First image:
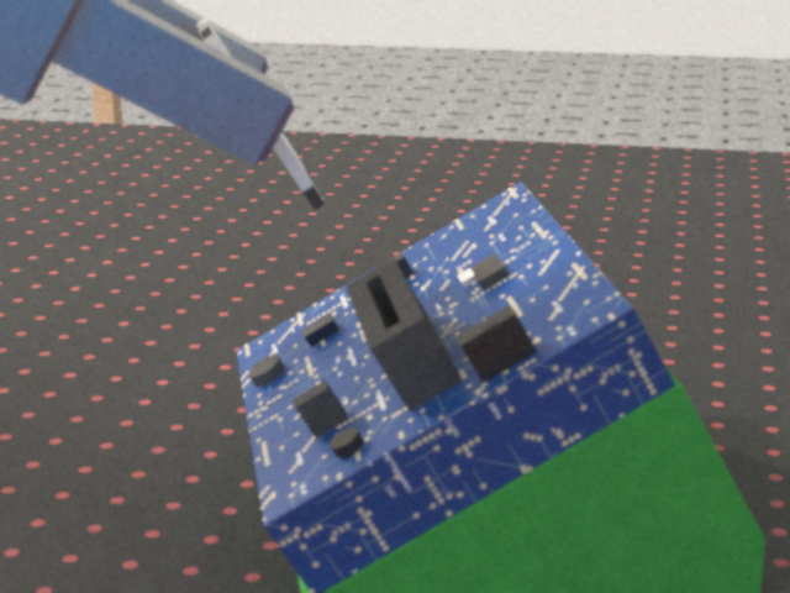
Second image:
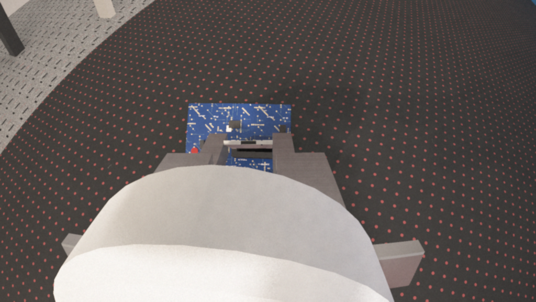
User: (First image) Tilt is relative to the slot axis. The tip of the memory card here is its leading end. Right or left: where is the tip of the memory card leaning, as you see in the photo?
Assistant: right
